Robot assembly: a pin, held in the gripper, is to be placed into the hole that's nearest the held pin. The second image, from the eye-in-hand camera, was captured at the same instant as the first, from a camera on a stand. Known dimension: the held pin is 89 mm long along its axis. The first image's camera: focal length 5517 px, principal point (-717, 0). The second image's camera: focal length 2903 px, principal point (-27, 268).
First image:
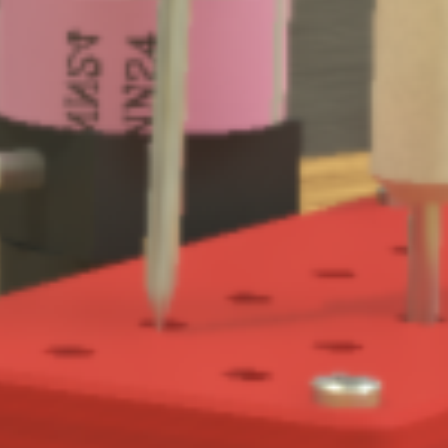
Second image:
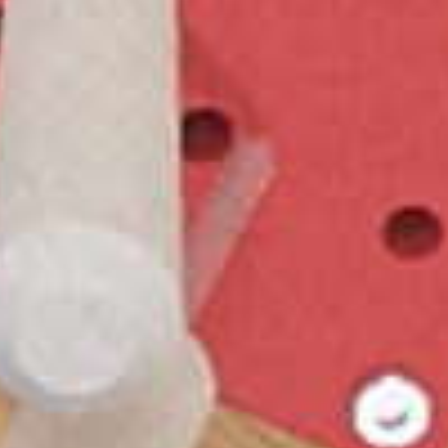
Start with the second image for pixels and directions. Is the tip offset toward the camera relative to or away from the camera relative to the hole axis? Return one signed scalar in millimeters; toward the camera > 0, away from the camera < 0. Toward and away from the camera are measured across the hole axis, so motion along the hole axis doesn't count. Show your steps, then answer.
The second image: tip at (265, 140), hole at (203, 135)
The first image: tip at (158, 330), hole at (161, 324)
Let g be the gap along the axis, d the offset away from the second image's camera, and s the offset to the right in the second image
s ≈ 3.9 mm
In the second image it looks 0.5 mm out along the axis: 0.41 g + 0.91 d - 0.02 s = 0.5
In the first image it looks -0.5 mm out along the axis: 0.98 g - 0.01 d - 0.17 s = -0.5
Solving: g = 0.2 mm, d = 0.6 mm
Final answer: -0.6
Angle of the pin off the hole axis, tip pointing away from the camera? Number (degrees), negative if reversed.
2
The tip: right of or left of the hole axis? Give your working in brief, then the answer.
Tip at (265, 140), hole at (203, 135)
Gap along the axis ≈ 0.2 mm
Pushed straight in, it lands at (265, 139)
Its miss has a component of 61.3 px right
Scale that way ≈ 15.66 px/mm
Offset = 61.3 / 15.66 = 3.9 mm
Final answer: Right
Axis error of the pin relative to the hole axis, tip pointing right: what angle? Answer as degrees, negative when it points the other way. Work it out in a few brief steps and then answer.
Tip at (265, 140)
30 mm back along its center line: (153, 346)
If it were straight, that would be at (285, 363)
The difference has a component of 131.4 px left
At about 18.25 px/mm, that's 131.4 / 18.25 = 7.2 mm
Its back end leans asin(7.2 / 30) = 14° that way, so its tip points right
Final answer: 14
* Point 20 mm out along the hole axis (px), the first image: (168, 75)
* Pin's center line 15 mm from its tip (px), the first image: (167, 141)
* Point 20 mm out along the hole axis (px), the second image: (209, 275)
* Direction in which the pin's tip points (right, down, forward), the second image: [0.29, -0.42, 0.86]
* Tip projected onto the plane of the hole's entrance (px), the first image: (158, 333)
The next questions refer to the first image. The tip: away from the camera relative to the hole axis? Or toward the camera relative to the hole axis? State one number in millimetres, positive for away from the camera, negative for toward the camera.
-3.9
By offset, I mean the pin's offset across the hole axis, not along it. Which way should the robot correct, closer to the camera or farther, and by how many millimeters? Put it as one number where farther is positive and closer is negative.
+3.9 mm
